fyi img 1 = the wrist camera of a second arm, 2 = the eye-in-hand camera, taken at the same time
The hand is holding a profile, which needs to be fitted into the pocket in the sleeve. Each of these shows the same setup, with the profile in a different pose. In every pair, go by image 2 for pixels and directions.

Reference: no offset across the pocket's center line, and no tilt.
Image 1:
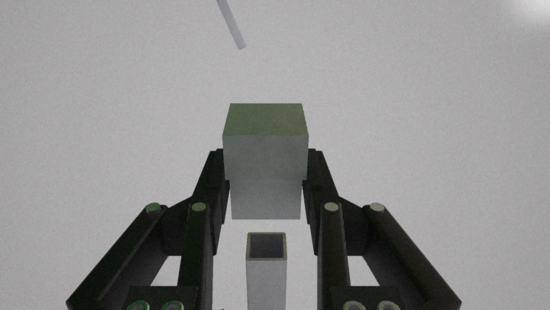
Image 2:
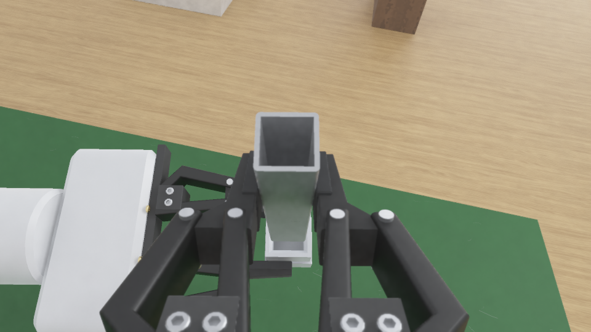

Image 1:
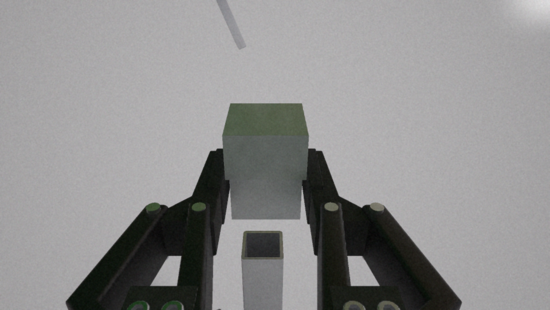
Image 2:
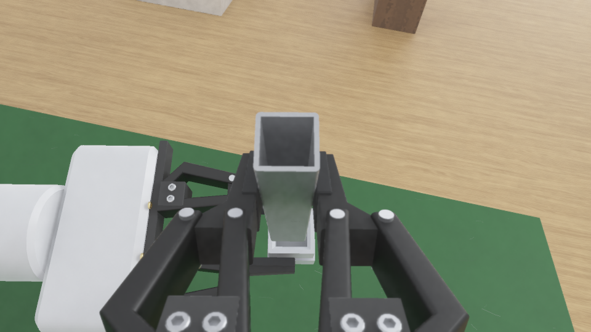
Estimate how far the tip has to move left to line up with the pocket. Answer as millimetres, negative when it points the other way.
-2.0
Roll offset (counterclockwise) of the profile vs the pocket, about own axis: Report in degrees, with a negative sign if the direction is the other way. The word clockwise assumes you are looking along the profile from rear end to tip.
0.0
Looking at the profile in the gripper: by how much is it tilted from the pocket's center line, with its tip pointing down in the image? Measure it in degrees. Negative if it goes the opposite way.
0.0
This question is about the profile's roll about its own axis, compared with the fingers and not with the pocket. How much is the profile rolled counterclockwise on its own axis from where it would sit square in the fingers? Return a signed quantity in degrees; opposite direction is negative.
0.0
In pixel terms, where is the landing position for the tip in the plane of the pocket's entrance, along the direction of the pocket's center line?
(288, 233)
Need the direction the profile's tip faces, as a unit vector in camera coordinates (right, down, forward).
[0.00, 0.37, 0.93]

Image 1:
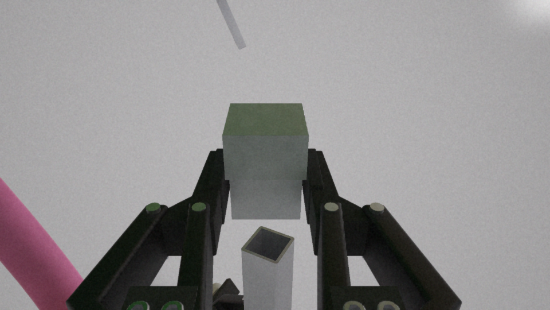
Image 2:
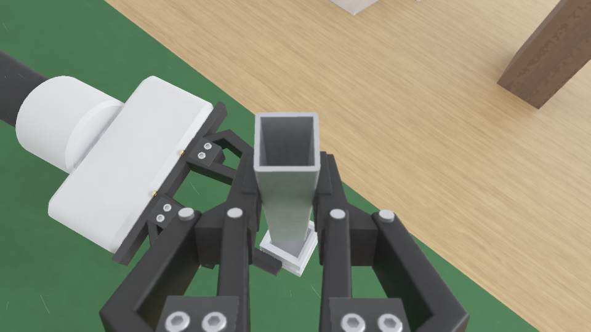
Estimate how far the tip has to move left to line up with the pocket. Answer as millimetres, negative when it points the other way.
-1.5
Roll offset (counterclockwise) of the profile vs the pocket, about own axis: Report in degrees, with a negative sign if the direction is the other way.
28.1
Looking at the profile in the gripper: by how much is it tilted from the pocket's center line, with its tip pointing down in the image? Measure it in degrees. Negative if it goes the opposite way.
0.0
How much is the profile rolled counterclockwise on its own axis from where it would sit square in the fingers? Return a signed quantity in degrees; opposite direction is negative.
0.9
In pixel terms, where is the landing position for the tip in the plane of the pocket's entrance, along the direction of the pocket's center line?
(288, 232)
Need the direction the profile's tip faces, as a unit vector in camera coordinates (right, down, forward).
[0.00, 0.37, 0.93]

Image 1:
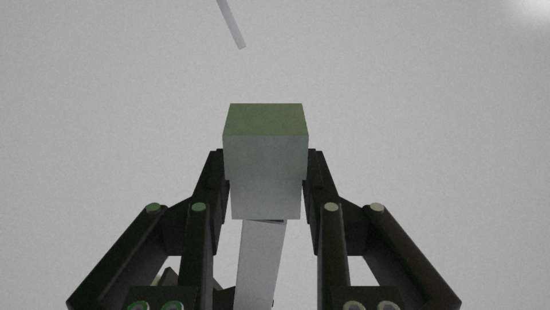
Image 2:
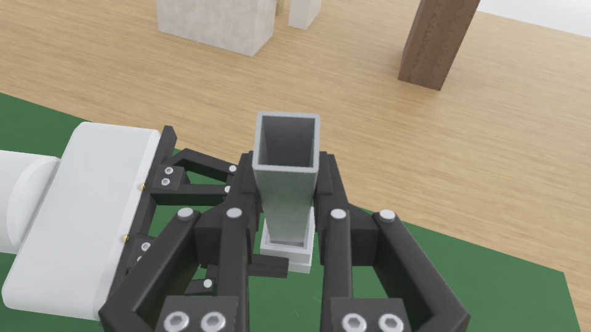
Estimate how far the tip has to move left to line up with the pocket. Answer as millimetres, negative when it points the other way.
0.0
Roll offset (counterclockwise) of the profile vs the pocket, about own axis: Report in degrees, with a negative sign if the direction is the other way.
3.7
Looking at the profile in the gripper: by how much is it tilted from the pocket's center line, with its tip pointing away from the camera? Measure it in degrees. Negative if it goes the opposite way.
6.8
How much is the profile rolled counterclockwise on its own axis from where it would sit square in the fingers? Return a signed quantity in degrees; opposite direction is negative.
-2.8
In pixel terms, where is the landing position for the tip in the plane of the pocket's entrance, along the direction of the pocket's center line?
(288, 227)
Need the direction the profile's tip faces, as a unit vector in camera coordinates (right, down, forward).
[0.00, 0.37, 0.93]

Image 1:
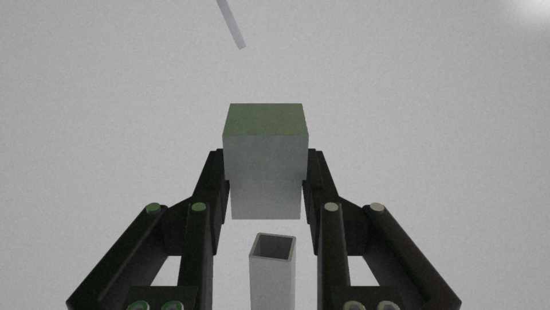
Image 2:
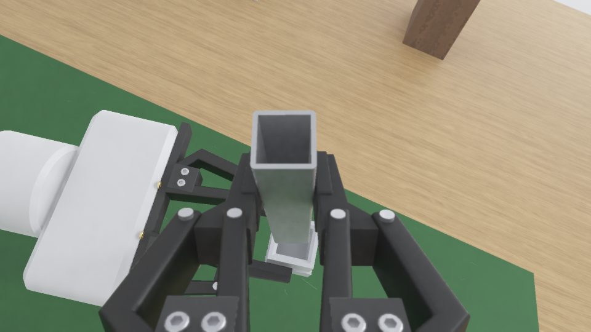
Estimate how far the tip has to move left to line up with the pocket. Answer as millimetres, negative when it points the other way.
-4.0
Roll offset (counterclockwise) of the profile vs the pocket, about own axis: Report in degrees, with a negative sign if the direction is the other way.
11.4
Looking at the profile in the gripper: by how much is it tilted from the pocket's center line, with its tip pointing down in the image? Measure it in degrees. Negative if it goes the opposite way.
1.9
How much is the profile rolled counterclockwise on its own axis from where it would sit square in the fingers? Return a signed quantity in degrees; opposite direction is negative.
0.0
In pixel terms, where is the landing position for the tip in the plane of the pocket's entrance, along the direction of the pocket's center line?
(288, 233)
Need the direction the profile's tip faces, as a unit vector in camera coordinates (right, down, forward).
[0.03, 0.39, 0.92]

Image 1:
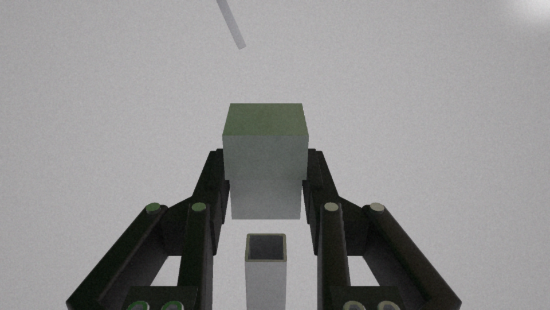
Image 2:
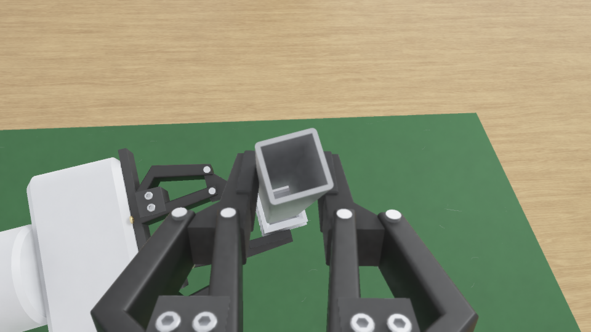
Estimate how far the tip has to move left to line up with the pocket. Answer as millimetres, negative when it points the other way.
-2.6
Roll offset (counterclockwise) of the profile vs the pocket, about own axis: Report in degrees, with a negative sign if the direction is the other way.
0.5
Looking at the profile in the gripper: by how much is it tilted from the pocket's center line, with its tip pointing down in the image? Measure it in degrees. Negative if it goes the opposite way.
-0.1
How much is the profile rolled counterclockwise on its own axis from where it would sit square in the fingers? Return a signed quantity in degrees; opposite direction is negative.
16.8
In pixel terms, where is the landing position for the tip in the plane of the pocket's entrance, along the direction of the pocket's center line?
(276, 206)
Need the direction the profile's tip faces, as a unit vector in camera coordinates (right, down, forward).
[-0.07, 0.20, 0.98]
